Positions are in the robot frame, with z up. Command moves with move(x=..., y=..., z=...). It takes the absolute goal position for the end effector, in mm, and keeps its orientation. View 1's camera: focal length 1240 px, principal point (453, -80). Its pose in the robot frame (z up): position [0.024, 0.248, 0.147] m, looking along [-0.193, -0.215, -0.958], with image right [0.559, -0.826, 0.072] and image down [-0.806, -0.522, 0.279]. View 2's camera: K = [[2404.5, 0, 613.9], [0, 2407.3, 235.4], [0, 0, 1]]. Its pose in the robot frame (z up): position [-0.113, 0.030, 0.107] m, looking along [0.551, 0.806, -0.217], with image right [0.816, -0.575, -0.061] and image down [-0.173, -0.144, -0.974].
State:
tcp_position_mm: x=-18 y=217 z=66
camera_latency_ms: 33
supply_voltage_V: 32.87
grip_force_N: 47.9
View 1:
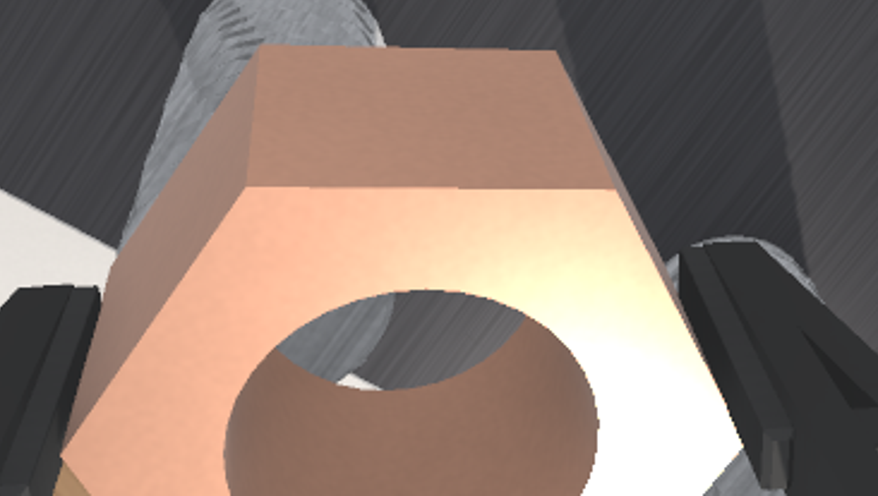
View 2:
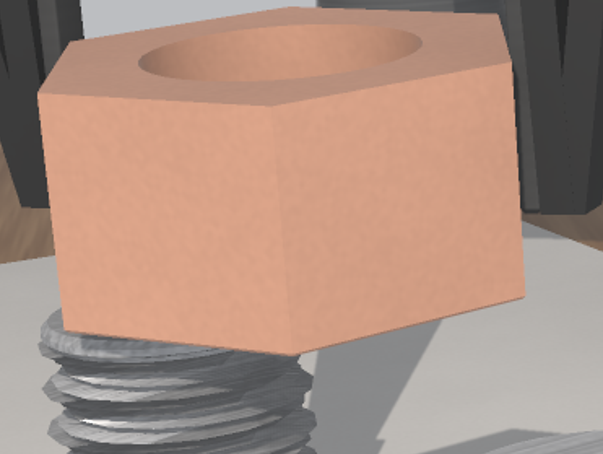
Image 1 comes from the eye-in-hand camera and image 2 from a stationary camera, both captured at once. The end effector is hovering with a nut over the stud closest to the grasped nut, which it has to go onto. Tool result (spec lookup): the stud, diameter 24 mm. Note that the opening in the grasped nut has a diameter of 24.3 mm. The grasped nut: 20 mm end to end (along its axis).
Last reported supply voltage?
32.87 V

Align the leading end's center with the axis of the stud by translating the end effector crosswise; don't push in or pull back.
move(x=-27, y=225, z=66)
